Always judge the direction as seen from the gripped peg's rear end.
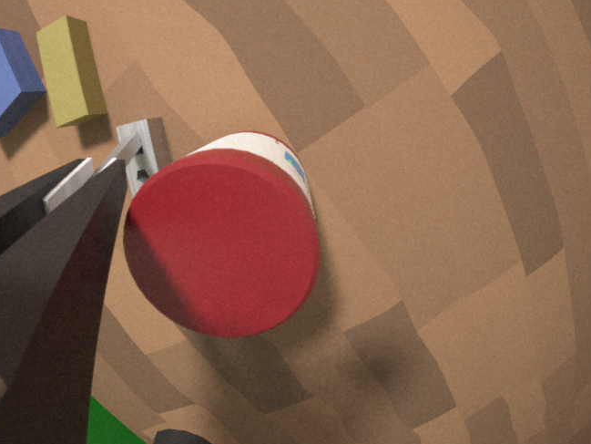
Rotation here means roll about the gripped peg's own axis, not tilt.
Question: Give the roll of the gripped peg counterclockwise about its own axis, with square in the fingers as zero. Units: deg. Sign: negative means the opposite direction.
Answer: 20
